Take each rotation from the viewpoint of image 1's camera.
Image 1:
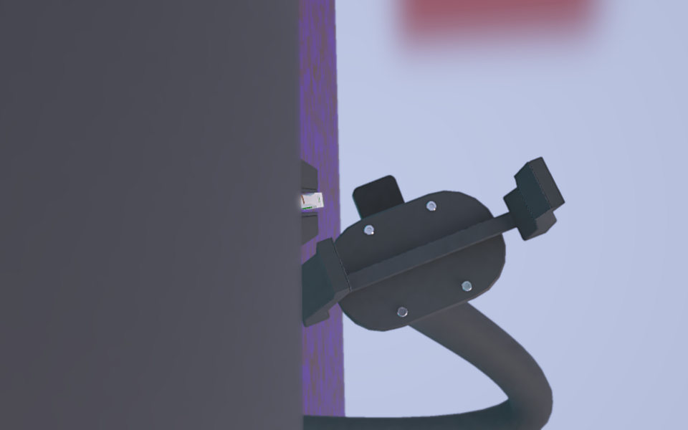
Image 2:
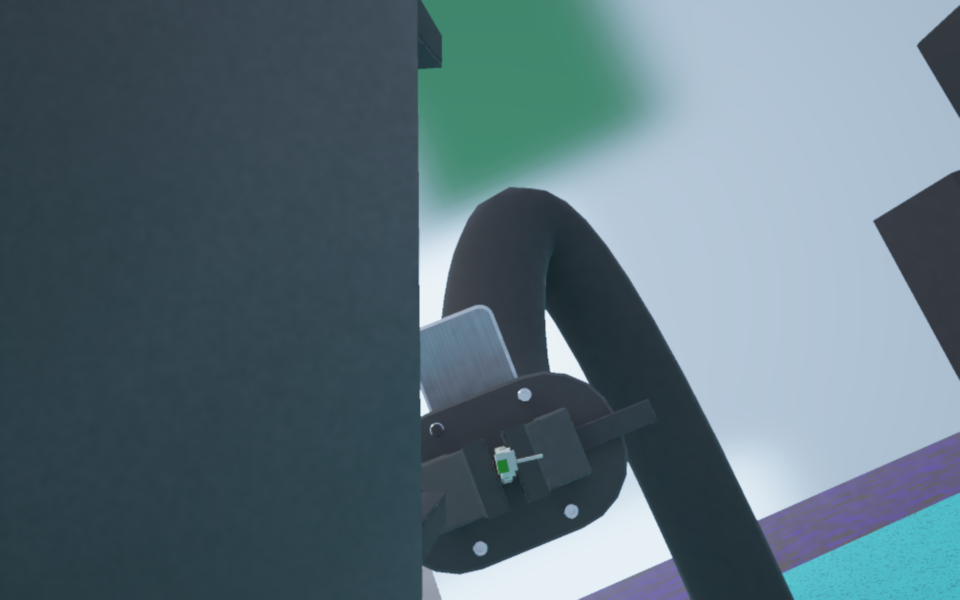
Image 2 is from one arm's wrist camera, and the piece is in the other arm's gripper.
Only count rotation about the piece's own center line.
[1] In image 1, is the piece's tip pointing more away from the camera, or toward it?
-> away

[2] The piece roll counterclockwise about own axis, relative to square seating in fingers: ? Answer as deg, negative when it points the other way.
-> +9

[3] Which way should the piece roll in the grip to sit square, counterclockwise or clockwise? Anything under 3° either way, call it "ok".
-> clockwise
